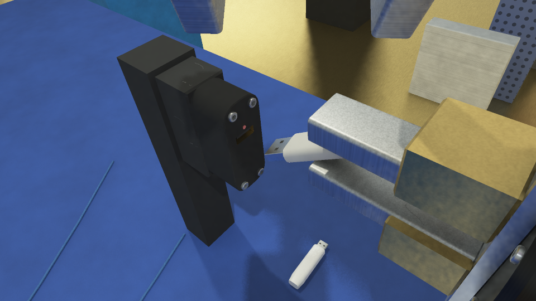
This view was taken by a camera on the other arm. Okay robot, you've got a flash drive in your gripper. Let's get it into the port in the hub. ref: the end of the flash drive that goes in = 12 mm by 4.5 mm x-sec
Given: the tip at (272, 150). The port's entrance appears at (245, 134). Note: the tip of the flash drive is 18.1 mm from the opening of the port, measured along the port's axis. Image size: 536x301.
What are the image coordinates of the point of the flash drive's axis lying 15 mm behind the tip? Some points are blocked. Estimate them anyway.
(297, 147)
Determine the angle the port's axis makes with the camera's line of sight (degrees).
56
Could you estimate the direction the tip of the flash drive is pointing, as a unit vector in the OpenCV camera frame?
[-0.73, 0.08, 0.68]
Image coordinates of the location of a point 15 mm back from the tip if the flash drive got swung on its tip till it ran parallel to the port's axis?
(297, 164)
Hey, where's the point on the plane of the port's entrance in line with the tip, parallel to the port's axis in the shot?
(245, 134)
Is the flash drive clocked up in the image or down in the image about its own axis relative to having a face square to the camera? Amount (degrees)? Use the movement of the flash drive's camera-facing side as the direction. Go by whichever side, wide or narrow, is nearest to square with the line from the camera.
35° down
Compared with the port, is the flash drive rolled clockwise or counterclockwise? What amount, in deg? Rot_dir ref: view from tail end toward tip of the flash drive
3° counterclockwise
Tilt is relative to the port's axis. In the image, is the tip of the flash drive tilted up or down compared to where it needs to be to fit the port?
down
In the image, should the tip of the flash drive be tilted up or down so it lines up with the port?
up
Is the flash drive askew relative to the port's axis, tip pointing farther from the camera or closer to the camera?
farther
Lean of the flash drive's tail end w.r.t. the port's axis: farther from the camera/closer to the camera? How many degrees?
18° closer
